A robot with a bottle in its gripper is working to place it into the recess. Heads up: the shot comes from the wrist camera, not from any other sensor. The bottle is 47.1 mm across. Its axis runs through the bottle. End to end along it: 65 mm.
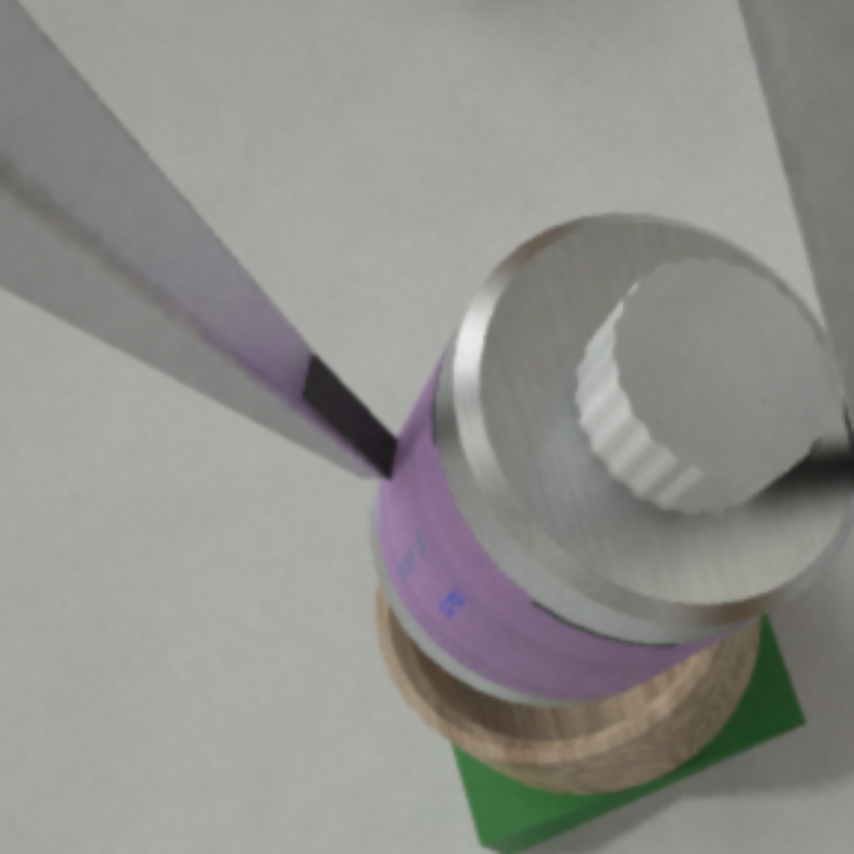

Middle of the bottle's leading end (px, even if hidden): [545, 545]
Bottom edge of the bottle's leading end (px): [532, 694]
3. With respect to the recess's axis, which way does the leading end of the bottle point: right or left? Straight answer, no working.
Left
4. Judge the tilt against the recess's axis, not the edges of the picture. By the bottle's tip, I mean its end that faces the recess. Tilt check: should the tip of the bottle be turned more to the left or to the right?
right
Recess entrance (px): [554, 586]
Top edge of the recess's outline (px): [565, 444]
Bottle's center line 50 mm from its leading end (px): [671, 421]
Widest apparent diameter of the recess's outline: 315 px
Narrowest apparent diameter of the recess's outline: 284 px
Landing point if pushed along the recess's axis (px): [592, 598]
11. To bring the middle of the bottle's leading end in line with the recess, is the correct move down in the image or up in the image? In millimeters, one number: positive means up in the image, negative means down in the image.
2
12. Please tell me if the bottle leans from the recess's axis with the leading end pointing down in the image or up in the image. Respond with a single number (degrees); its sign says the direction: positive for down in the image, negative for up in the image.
-3
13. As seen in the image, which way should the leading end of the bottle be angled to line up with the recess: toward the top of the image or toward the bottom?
bottom
